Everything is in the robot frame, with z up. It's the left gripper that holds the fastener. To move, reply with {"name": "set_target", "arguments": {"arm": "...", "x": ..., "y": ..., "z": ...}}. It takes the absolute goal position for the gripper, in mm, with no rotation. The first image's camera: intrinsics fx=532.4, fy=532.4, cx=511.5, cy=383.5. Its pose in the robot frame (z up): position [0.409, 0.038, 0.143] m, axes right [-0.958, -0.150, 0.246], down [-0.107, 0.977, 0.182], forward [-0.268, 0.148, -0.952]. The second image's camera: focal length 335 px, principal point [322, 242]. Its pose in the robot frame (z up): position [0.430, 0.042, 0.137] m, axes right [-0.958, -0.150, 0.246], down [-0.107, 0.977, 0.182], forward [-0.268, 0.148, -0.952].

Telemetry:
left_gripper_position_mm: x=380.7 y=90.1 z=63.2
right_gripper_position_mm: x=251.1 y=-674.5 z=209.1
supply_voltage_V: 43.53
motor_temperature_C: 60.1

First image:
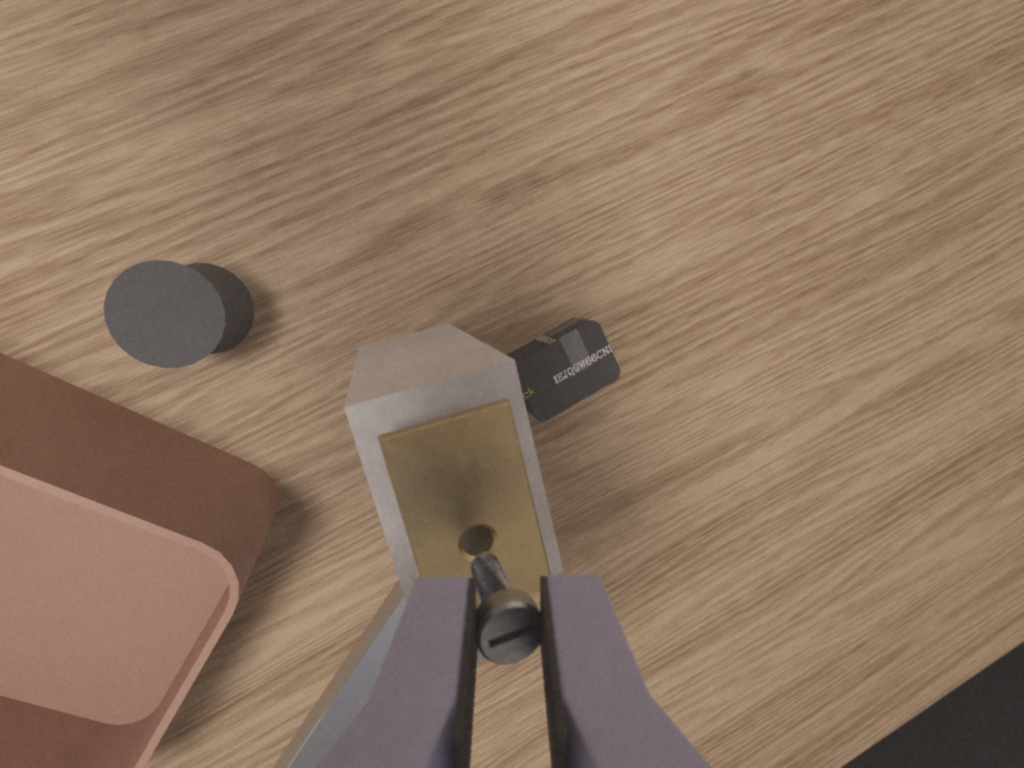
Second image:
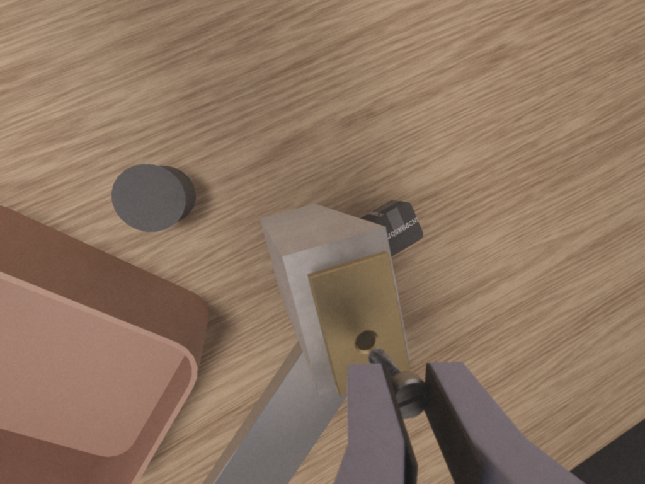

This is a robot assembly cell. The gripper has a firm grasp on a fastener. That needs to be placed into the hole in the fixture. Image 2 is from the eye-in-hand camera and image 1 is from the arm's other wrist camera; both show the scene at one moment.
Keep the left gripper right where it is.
{"name": "set_target", "arguments": {"arm": "left", "x": 380.7, "y": 90.1, "z": 63.2}}
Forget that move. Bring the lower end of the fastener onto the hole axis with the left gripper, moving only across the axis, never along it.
{"name": "set_target", "arguments": {"arm": "left", "x": 380.1, "y": 90.0, "z": 63.2}}
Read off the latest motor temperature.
60.1 C
